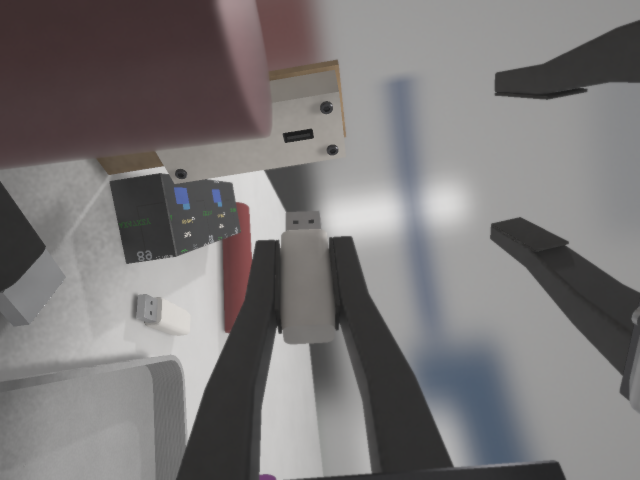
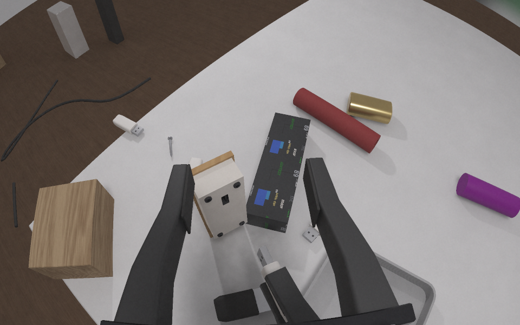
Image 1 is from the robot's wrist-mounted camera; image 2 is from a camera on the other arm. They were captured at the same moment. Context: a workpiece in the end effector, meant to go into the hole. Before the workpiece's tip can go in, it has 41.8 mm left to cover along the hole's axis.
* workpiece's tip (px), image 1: x=303, y=215
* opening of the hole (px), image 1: x=298, y=135
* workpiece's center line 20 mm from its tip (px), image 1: x=305, y=257
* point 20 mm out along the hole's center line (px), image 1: x=300, y=167
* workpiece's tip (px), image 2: x=261, y=249
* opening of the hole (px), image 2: x=225, y=199
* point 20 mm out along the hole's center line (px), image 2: x=239, y=223
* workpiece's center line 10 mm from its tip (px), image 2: x=267, y=263
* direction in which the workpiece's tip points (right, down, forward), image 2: [-0.41, -0.76, 0.50]
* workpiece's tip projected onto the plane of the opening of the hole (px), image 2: x=229, y=198
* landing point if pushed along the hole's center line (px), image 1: x=298, y=142
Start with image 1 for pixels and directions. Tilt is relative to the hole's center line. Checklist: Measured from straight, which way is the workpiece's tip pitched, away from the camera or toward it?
The tip is pitched 7° away from the camera.
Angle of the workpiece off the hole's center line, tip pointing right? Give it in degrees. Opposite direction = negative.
1
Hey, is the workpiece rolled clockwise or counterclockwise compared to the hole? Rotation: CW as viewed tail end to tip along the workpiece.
clockwise
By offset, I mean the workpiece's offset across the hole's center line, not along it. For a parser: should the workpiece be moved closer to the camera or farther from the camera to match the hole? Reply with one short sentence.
It should be moved closer to the camera.
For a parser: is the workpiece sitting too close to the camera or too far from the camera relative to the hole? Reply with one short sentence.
It is too far from the camera.
